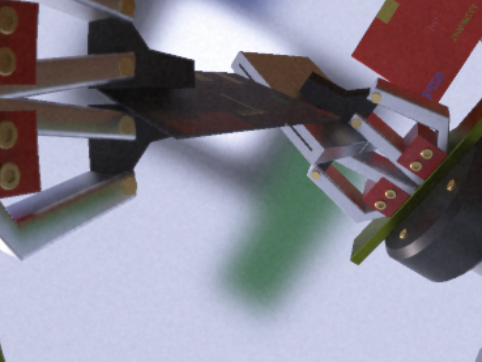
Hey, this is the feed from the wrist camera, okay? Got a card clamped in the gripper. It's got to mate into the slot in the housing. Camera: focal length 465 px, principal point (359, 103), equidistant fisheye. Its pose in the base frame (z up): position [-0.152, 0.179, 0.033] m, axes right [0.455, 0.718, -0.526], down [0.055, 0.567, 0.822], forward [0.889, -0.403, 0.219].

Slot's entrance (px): (273, 104)
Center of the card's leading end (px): (283, 94)
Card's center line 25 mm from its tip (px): (247, 94)
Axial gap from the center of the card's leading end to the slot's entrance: 4 mm
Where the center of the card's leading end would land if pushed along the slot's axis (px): (290, 94)
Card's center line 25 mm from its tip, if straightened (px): (240, 95)
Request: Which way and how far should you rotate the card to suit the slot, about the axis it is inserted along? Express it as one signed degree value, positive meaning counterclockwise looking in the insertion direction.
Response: -22°
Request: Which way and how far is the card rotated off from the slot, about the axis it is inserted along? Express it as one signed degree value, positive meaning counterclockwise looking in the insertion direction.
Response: +22°
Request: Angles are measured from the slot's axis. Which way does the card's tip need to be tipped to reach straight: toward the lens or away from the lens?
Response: Toward the lens, by 8°.
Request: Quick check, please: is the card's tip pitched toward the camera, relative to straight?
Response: No
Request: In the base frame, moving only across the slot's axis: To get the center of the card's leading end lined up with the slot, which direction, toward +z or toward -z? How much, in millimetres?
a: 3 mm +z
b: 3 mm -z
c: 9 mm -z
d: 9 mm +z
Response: d
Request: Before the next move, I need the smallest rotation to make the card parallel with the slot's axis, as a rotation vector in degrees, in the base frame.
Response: [1, 4, 6]
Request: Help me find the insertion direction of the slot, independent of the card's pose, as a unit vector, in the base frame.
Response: [1.00, 0.00, -0.10]
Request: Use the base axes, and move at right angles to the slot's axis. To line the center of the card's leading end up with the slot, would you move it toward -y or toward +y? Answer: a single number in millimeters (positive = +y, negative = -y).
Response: -6
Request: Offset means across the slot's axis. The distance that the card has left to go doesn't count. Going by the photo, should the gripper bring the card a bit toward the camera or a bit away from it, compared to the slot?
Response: A bit away from the camera, 10 mm.
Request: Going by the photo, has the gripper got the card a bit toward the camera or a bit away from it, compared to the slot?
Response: A bit toward the camera, 10 mm.
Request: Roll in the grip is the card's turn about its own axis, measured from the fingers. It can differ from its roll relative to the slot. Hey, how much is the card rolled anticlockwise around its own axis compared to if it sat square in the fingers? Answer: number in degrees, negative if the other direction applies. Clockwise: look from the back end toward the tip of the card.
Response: -20
